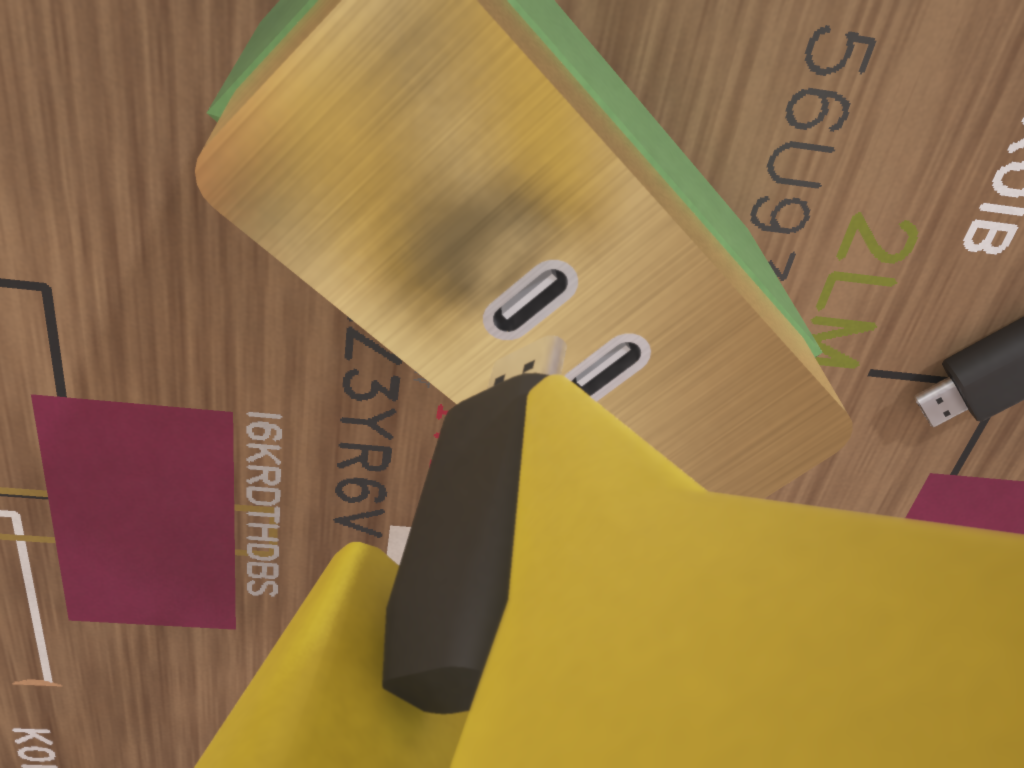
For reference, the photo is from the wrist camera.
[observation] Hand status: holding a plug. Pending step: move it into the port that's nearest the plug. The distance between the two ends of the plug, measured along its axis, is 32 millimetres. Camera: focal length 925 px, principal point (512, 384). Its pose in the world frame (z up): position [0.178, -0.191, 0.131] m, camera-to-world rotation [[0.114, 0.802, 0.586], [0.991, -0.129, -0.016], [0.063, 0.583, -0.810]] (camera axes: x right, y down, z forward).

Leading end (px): (529, 354)
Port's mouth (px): (530, 301)
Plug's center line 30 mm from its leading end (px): (454, 661)
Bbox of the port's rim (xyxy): [492, 268, 567, 331]
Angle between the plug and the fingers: 28°
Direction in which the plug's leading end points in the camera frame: [0.19, -0.75, 0.63]
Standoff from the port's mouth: 8.1 mm
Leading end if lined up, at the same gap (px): (537, 346)
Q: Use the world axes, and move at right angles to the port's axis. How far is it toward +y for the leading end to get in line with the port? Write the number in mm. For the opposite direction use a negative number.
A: 0.7
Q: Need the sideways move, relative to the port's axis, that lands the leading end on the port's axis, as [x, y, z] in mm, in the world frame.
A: [-0.8, 0.7, 0.0]
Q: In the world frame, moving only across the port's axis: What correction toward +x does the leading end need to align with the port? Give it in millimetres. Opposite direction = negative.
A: -0.8
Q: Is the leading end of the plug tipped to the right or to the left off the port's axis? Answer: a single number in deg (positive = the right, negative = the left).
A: 16
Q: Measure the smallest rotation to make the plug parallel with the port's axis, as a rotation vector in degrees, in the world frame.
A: [-16, -12, 0]
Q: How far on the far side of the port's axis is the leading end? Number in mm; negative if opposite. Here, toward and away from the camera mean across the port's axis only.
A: 0.8
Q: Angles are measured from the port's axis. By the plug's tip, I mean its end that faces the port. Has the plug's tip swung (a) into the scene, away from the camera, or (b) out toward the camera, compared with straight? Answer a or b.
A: b
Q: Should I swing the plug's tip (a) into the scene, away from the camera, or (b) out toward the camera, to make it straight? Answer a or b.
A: a
